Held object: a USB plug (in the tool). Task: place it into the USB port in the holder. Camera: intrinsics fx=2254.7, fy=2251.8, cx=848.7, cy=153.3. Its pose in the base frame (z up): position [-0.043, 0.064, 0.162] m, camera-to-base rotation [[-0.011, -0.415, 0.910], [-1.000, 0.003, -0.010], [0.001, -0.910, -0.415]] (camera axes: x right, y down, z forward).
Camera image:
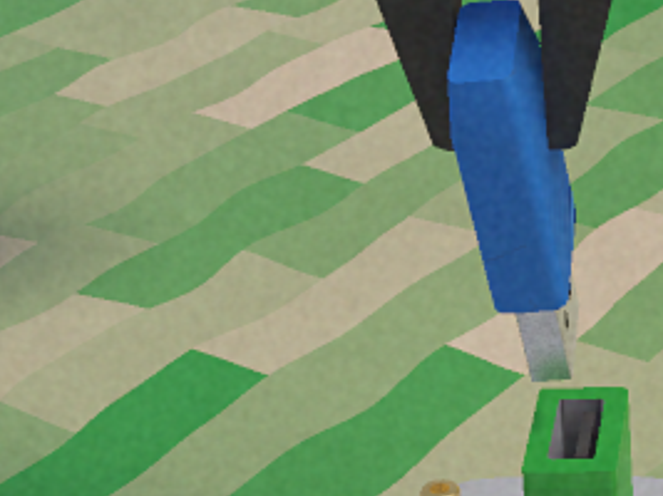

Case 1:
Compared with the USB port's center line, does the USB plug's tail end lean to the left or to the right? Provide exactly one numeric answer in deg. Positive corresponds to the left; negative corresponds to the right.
7

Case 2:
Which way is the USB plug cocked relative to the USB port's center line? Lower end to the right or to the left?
right

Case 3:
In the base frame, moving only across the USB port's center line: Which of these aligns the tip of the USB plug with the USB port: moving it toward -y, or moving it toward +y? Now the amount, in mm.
2.2 mm -y

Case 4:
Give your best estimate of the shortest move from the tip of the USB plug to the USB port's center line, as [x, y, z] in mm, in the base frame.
[-4.2, -2.2, 0.0]

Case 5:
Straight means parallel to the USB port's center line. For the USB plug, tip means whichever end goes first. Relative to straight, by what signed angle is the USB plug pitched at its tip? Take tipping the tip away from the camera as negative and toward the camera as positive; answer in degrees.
-14°

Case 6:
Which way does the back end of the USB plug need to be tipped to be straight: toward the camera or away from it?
The back end needs to be tipped away from the camera.

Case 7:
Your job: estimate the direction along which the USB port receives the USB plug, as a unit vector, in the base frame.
[0.00, 0.00, -1.00]

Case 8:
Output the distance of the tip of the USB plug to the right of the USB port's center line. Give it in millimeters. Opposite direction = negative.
-1.7

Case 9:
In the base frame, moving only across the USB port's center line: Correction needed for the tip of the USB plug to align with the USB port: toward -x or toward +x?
-x

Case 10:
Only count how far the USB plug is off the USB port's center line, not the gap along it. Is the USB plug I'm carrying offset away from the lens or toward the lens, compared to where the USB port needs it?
It's offset away from the lens.

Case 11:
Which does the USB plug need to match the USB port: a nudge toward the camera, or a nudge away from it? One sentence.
It needs a nudge toward the camera.

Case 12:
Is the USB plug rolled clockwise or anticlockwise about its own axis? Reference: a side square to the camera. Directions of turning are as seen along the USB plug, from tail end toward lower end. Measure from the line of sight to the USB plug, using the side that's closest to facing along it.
clockwise

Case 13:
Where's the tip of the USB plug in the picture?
[556, 343]

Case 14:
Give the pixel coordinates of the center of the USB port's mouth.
[576, 428]

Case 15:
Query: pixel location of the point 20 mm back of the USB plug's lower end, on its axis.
[523, 205]

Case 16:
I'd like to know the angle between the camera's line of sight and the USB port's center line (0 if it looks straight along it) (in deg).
59

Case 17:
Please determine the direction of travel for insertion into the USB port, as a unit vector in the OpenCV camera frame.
[0.00, 0.91, 0.42]

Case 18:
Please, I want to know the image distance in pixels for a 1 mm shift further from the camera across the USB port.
4.8

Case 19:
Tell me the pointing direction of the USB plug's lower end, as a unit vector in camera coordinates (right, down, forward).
[0.09, 0.77, 0.63]

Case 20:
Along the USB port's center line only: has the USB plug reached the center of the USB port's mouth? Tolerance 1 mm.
no

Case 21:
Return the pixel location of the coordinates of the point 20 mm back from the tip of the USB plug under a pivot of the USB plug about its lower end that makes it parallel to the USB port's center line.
[546, 178]
